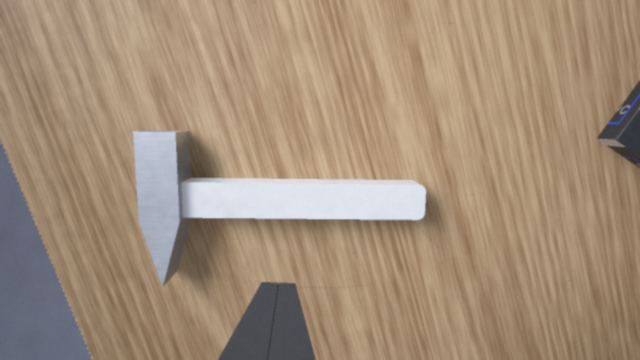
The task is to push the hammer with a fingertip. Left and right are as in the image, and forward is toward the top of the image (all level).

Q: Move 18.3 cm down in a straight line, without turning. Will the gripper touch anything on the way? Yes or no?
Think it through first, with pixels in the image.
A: Path of the gripper's tip: (279, 298) to (302, 191)
Height above the table: 18.6 cm to 0.3 cm
After 16.2 cm, a finger hits the hammer at (295, 203).
Answer: Yes
